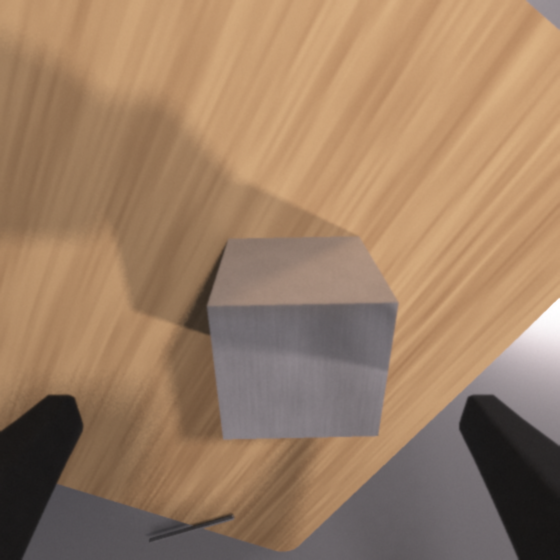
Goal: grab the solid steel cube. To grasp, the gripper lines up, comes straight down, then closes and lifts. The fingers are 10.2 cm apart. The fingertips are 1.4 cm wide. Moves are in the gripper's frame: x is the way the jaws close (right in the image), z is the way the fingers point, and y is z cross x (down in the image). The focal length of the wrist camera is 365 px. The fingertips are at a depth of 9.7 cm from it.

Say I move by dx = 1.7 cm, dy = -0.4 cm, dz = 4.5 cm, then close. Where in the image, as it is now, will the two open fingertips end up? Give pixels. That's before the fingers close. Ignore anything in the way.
[180, 307] and [454, 308]

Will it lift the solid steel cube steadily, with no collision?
Yes

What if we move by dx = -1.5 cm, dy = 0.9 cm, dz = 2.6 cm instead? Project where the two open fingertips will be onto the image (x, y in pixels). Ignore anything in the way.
[78, 371] and [379, 371]

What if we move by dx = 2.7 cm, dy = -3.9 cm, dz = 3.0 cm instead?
[191, 232] and [539, 235]
